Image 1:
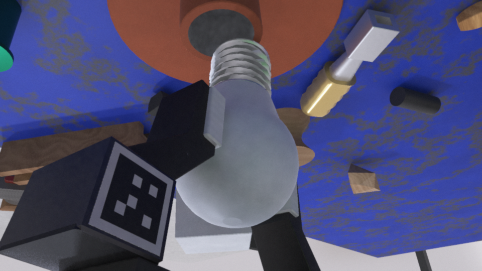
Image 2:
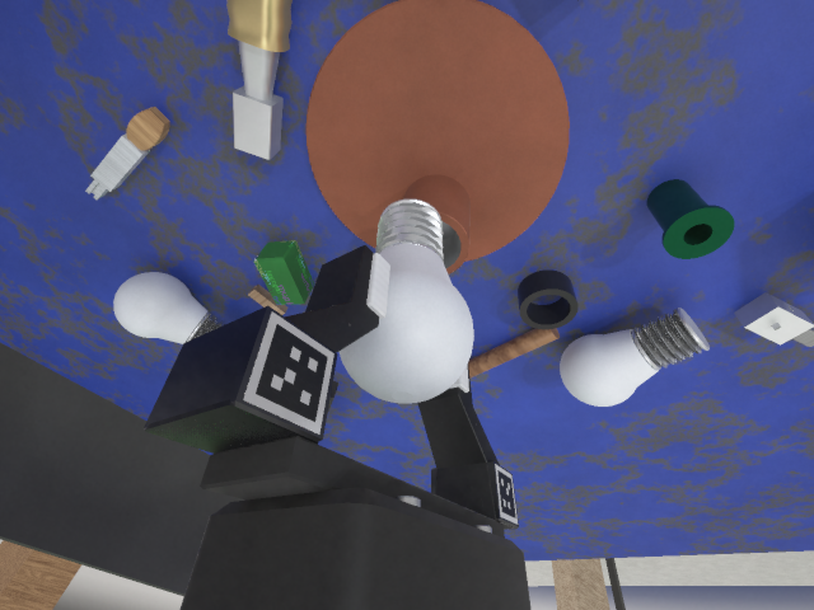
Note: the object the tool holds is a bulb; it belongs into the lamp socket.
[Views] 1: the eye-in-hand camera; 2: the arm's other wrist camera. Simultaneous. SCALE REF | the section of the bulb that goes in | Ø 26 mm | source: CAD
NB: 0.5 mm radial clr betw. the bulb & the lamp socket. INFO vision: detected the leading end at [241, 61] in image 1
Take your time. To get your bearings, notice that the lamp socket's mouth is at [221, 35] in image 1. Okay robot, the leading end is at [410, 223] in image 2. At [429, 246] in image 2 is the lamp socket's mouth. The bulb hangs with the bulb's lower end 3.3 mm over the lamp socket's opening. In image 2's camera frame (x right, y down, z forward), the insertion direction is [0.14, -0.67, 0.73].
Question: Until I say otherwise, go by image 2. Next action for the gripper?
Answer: Tilt the bulb's rear end 7° left and 8° towards the camera, pivoting on its leading end. Move the bulb 9.7 mm right and 11.2 mm away from the camera. Then push it straight in.
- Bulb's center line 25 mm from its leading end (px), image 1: [239, 102]
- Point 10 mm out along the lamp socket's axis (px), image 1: [222, 54]
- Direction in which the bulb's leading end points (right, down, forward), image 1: [0.04, -0.79, 0.62]
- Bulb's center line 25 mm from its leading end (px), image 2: [408, 268]
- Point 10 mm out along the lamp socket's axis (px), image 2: [427, 260]
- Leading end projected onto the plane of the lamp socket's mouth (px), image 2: [411, 219]
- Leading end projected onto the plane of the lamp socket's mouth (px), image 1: [240, 55]
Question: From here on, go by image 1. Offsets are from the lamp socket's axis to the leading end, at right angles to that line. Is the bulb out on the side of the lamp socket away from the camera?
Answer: Yes
